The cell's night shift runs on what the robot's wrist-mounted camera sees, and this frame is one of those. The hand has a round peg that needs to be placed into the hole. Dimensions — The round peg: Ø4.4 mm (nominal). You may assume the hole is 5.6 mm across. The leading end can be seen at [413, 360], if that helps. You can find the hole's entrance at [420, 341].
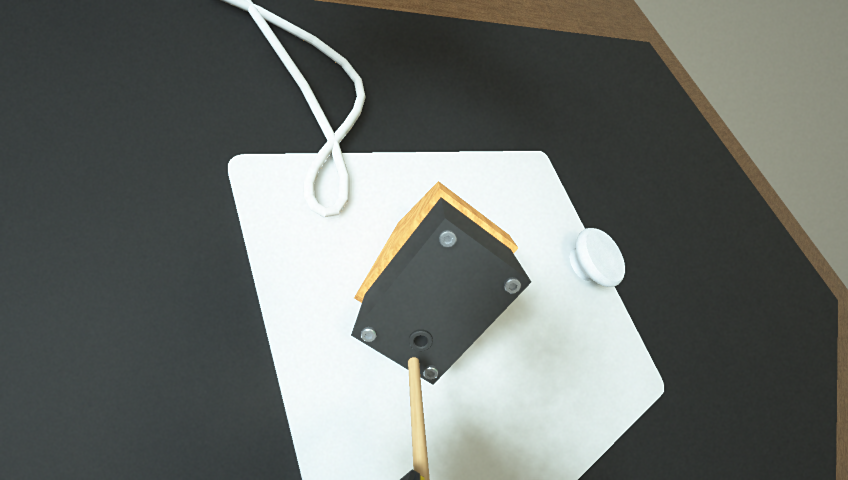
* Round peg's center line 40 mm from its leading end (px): [420, 462]
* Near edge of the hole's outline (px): [420, 336]
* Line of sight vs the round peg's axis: 44 deg
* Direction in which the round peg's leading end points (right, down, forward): [-0.08, -0.41, 0.91]
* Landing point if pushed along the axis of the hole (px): [414, 348]
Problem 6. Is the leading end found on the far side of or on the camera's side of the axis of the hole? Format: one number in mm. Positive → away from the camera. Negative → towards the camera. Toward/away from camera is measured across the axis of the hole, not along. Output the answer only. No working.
3.4
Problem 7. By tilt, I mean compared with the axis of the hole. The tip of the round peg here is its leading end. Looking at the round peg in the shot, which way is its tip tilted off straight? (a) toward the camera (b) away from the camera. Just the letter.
a
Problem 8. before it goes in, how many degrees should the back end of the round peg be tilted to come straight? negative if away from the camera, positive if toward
+4°
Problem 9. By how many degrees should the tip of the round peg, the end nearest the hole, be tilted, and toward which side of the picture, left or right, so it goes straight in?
5° to the right
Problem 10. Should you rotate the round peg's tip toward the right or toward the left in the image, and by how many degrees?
Toward the right, 5°
